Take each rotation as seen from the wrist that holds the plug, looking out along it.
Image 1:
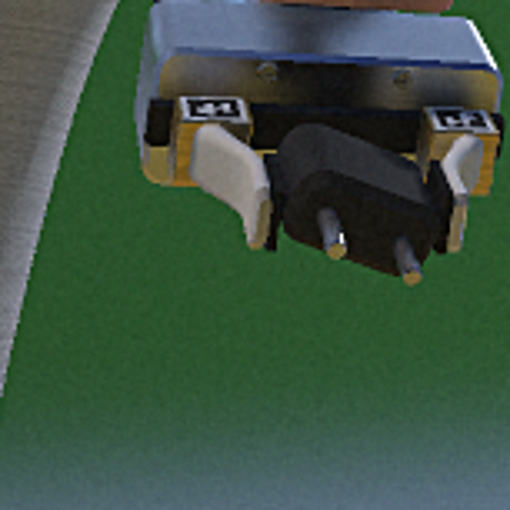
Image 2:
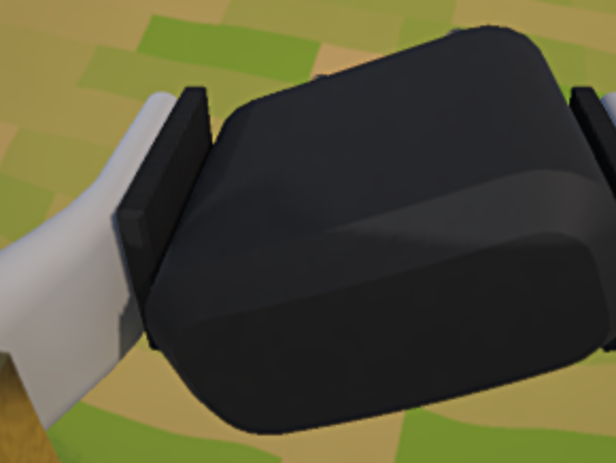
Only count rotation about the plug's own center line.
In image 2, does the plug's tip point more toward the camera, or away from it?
Away

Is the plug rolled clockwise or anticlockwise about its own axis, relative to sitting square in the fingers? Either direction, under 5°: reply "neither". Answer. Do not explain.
Anticlockwise

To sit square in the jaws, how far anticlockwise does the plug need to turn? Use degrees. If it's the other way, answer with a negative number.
-20
